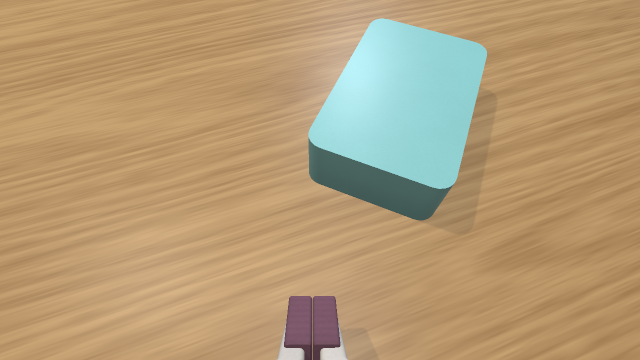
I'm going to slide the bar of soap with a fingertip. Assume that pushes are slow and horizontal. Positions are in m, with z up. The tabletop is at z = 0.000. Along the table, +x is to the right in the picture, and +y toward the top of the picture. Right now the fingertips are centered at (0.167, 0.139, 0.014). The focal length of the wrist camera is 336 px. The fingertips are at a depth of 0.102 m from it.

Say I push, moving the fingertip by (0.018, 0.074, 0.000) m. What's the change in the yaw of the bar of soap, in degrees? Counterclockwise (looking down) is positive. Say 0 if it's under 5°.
-10

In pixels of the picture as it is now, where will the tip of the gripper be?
(356, 135)

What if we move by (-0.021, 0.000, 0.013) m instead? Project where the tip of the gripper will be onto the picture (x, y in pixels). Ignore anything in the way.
(232, 317)

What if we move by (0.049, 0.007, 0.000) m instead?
(466, 301)

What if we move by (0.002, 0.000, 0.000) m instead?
(319, 325)
